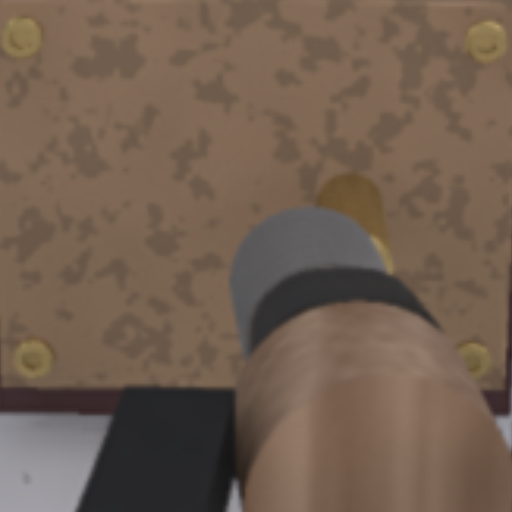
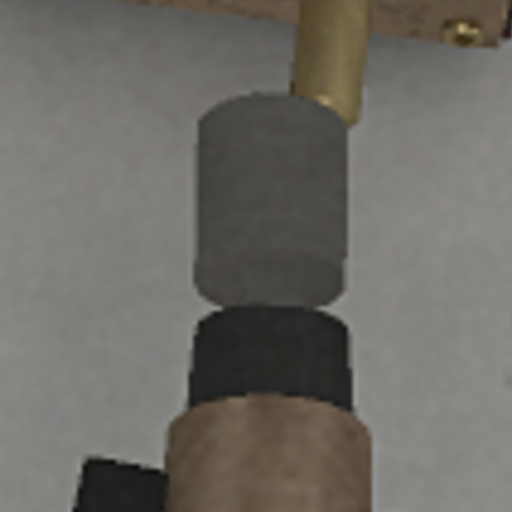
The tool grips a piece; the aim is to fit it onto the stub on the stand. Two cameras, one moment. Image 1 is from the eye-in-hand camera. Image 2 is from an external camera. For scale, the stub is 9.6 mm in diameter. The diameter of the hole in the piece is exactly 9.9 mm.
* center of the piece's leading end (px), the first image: (306, 279)
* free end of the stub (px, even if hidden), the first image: (357, 272)
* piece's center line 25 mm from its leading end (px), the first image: (329, 348)
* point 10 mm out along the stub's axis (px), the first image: (360, 298)
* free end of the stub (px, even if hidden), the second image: (322, 125)
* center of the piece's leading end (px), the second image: (272, 127)
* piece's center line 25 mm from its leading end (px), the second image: (270, 294)
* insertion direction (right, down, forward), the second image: [0.15, -0.88, 0.45]
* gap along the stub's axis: 0.001 m
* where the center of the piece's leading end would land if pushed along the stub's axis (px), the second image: (272, 120)
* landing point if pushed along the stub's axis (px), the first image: (306, 276)
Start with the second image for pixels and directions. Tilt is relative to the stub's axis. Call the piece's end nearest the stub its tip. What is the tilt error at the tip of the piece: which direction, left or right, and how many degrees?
Left, 5.5°
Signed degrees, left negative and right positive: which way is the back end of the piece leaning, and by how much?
+5.5°
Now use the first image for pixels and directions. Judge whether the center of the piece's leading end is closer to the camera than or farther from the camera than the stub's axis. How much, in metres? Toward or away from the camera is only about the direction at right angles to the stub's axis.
0.000 m
